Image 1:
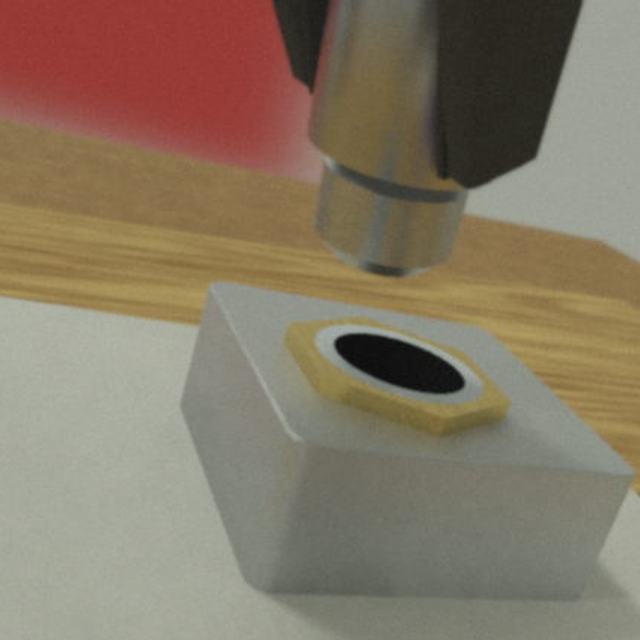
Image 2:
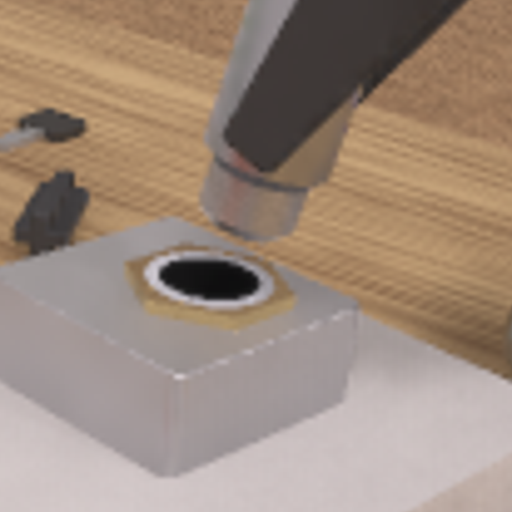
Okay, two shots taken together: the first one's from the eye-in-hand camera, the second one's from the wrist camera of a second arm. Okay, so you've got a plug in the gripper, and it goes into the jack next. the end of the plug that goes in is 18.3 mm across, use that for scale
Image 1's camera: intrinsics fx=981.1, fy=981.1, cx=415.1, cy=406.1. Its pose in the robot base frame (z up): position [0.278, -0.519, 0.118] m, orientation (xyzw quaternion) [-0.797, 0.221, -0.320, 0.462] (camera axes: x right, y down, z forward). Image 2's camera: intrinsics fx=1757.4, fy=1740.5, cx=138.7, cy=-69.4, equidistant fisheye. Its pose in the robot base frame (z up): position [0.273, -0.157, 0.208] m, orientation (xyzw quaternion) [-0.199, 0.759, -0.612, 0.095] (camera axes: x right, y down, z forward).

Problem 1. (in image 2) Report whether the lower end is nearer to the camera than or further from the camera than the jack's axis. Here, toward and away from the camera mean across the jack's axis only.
nearer
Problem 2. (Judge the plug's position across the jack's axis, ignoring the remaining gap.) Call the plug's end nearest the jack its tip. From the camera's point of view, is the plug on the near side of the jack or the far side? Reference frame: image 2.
The near side.
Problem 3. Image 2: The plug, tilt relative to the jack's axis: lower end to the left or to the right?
left
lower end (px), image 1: (379,253)
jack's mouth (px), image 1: (400,362)
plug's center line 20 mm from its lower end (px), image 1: (413,101)
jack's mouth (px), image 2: (209,278)
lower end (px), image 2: (242,225)
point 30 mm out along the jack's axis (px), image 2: (229,128)
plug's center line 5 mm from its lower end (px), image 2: (251,200)
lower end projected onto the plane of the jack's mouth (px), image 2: (233,294)
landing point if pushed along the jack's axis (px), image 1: (349,350)
